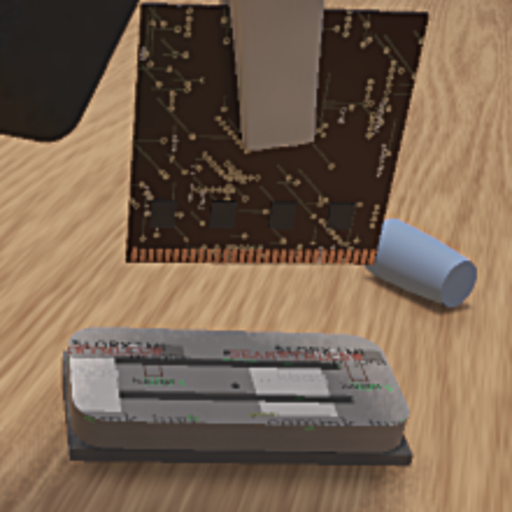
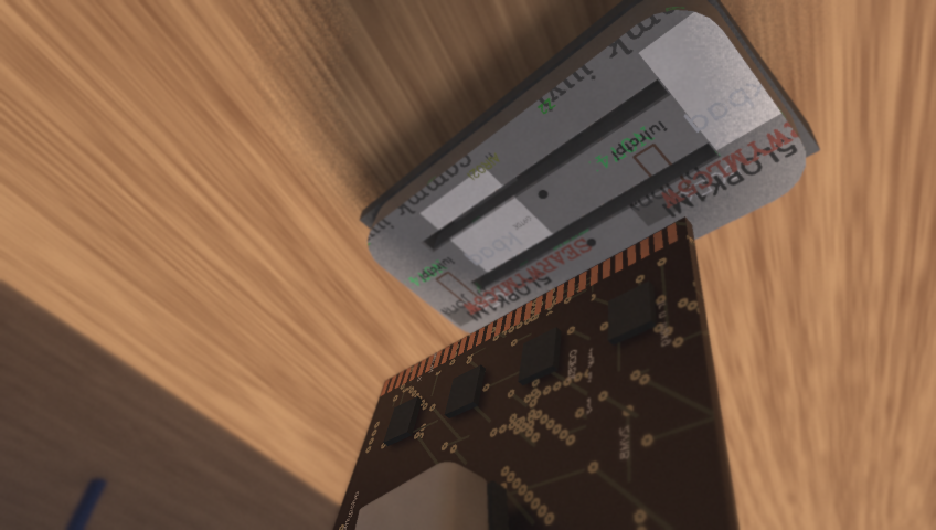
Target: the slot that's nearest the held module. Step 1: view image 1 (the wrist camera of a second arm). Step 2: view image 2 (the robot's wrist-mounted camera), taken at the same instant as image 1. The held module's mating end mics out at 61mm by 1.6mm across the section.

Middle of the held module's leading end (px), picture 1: [250, 262]
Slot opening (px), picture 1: [238, 396]
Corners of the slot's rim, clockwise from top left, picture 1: [119, 390], [351, 396], [354, 403], [120, 397]
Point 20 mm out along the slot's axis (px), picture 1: [249, 331]
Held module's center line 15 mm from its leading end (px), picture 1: [259, 205]
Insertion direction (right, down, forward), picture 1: [-0.09, 0.76, 0.65]
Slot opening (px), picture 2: [527, 178]
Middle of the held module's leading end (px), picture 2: [511, 315]
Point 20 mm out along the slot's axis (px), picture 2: [515, 242]
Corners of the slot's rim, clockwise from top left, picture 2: [422, 242], [657, 80], [668, 93], [432, 250]
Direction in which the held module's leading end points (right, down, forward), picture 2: [0.18, -0.65, 0.74]
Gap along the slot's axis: 39.5 mm
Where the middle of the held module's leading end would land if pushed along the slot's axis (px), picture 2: [537, 170]
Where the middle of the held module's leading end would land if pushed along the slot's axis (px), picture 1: [227, 397]
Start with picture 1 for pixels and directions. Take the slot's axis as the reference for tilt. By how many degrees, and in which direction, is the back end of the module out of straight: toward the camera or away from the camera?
2°, toward the camera
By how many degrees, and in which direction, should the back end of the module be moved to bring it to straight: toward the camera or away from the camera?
2°, away from the camera
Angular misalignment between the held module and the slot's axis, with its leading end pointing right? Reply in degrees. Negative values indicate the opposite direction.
1
